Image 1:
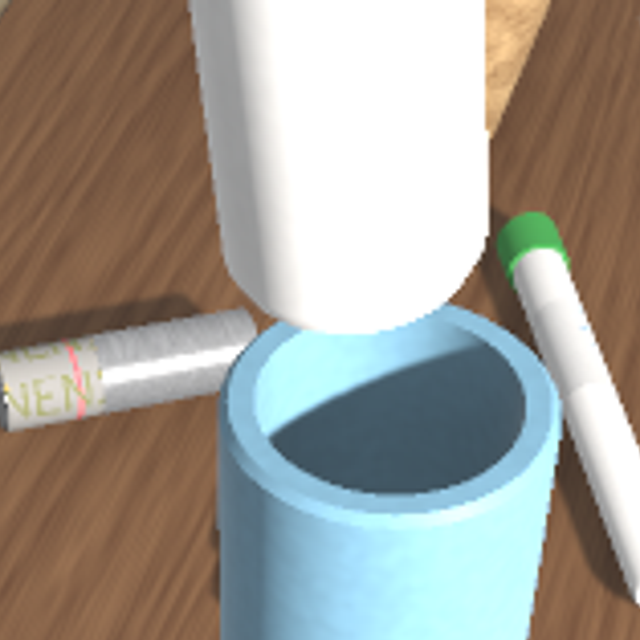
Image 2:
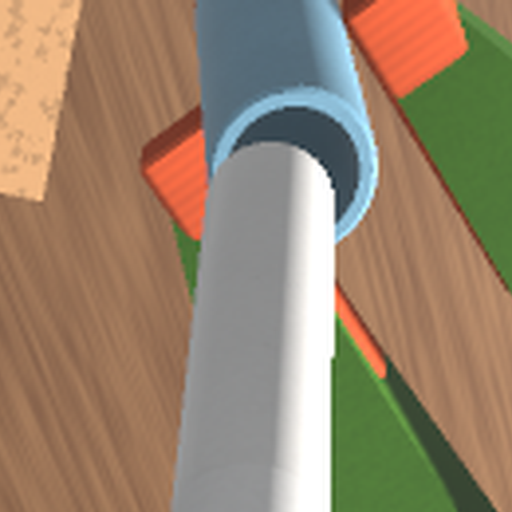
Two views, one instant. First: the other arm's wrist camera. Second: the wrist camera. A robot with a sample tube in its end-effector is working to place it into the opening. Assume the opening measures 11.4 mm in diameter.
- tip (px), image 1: [355, 254]
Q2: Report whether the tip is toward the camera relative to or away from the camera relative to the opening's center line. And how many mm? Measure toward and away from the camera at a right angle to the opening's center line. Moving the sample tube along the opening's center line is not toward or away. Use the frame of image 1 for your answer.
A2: away, 1.4 mm
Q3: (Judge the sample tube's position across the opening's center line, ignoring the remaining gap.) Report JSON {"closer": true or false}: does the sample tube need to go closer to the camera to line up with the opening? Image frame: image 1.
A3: {"closer": true}
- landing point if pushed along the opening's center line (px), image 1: [348, 376]
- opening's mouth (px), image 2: [292, 175]
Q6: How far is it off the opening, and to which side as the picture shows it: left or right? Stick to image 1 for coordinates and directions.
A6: 1.8 mm to the left
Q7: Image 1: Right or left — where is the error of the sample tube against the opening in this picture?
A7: Left
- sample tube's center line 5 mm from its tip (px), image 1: [347, 145]
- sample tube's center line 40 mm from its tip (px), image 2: [253, 458]
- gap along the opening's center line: 6.1 mm
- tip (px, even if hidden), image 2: [269, 199]
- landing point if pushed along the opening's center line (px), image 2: [266, 173]
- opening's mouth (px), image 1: [390, 400]
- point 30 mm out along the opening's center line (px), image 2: [316, 322]
